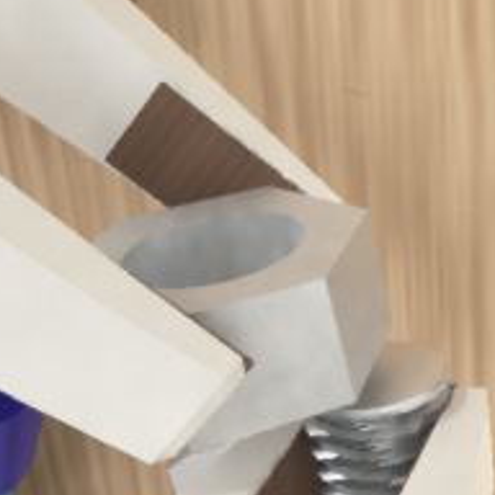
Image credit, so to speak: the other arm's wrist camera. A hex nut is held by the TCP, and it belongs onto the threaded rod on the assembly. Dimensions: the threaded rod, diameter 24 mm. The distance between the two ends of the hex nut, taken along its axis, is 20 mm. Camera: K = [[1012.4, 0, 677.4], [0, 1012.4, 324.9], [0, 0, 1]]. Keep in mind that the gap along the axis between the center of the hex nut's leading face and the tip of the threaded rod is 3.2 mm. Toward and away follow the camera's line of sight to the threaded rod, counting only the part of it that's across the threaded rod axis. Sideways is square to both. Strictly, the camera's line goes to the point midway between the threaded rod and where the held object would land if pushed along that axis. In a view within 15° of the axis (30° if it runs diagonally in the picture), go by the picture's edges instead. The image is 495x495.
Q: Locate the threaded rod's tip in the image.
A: (373, 373)
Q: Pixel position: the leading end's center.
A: (251, 366)
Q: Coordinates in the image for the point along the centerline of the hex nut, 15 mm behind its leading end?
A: (224, 280)
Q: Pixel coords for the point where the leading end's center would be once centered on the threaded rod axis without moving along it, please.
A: (371, 355)
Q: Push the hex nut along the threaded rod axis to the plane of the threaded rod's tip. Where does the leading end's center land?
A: (255, 384)
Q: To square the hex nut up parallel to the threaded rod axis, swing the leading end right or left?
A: left
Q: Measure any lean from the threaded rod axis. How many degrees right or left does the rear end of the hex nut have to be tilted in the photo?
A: 4° right.
